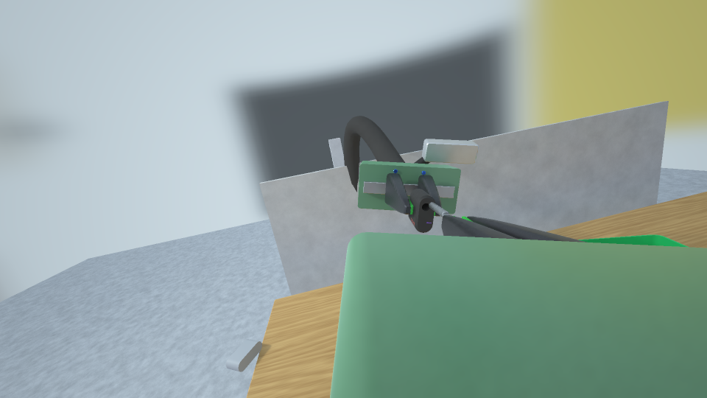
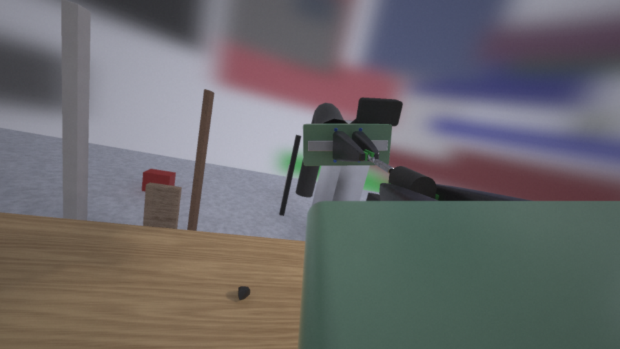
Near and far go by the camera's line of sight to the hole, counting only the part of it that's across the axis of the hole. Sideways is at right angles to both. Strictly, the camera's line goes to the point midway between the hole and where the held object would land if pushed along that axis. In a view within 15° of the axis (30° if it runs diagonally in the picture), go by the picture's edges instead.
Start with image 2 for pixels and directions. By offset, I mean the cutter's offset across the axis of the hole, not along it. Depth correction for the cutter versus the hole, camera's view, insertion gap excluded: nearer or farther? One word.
farther

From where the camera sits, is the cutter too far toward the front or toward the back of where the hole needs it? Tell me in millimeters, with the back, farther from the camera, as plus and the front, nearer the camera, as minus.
-4 mm

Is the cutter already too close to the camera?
Yes

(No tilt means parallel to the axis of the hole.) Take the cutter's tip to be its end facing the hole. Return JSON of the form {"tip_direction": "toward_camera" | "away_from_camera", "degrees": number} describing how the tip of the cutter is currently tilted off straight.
{"tip_direction": "away_from_camera", "degrees": 2}

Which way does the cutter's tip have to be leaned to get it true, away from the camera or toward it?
Toward

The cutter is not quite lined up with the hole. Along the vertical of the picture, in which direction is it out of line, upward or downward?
Upward

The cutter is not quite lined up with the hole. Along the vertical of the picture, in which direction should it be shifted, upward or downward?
Downward

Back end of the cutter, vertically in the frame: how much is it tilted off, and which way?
2°, up

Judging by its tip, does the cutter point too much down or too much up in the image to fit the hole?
down

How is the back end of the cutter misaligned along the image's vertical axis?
Tilted up
